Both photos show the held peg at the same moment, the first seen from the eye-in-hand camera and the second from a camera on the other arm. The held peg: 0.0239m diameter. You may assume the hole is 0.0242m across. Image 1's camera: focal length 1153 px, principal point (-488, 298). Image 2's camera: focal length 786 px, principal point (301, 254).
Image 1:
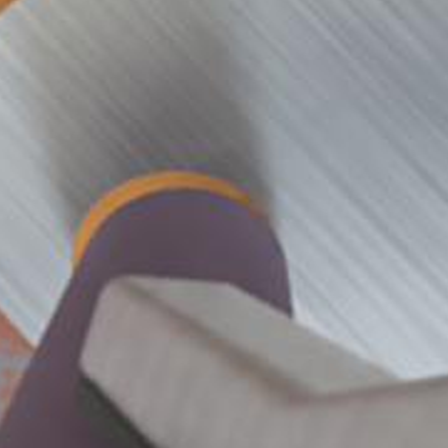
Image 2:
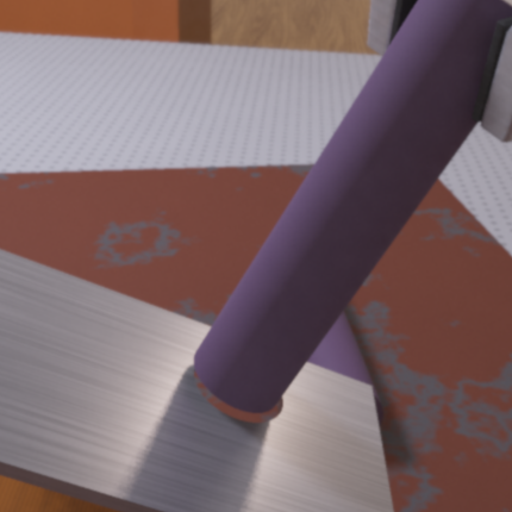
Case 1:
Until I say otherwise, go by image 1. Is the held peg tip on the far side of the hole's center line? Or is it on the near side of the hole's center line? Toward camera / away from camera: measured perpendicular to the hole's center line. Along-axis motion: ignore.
Far side
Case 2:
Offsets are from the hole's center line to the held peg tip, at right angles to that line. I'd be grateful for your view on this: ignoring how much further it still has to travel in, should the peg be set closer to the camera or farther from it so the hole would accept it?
closer
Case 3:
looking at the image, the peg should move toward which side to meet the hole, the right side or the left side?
the left side
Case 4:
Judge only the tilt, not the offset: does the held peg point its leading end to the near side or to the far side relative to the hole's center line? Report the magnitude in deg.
4° to the far side
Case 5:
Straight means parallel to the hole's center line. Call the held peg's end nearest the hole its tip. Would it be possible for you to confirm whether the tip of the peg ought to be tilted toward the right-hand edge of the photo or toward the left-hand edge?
It ought to be tilted toward the left-hand edge.
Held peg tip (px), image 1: (179, 275)
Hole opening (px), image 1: (170, 258)
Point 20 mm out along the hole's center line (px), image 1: (173, 309)
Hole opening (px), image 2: (239, 387)
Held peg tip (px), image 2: (236, 376)
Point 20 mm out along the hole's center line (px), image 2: (272, 325)
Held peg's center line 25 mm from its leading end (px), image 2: (287, 302)
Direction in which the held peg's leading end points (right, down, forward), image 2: [-0.51, 0.77, 0.39]
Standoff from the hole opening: 2.6 mm
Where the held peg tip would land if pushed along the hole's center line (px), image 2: (232, 384)
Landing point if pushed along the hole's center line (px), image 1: (179, 269)
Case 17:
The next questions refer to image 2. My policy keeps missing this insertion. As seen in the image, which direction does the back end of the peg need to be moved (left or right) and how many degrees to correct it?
Left, 5 degrees
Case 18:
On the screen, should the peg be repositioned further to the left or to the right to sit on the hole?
It should be repositioned further to the right.
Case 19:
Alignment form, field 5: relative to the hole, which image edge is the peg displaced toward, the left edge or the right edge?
Left edge
